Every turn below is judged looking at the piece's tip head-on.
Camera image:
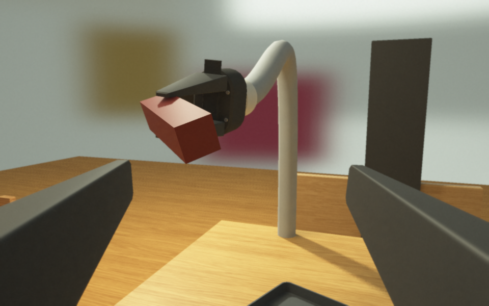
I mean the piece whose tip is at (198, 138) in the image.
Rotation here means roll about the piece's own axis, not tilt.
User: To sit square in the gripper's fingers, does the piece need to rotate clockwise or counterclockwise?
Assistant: Clockwise
